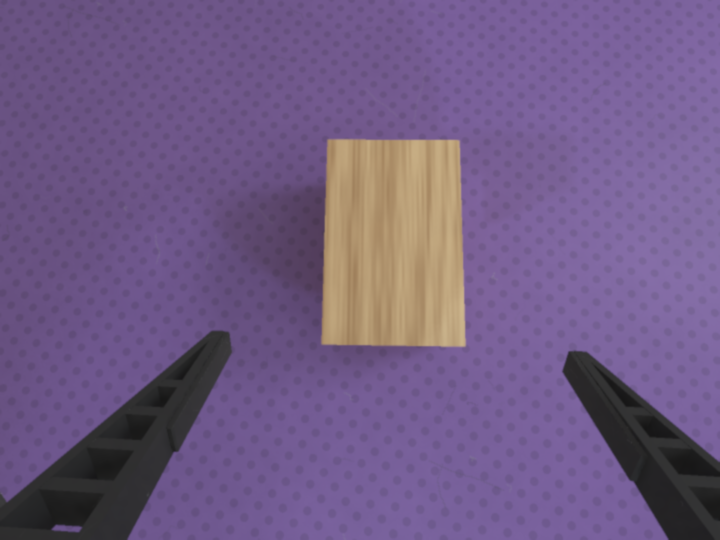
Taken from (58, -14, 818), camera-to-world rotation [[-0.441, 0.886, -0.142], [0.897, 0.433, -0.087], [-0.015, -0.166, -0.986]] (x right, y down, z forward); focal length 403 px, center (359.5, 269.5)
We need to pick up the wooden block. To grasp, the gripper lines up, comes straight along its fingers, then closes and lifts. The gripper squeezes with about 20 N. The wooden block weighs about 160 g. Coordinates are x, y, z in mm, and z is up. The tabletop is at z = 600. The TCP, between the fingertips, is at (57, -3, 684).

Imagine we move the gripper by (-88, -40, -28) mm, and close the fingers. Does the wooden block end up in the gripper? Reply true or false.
false

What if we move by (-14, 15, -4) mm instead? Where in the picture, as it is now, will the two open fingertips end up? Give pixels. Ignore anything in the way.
(292, 323) and (615, 341)

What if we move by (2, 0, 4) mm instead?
(223, 348) and (567, 368)

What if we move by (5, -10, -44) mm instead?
(239, 340) and (489, 354)
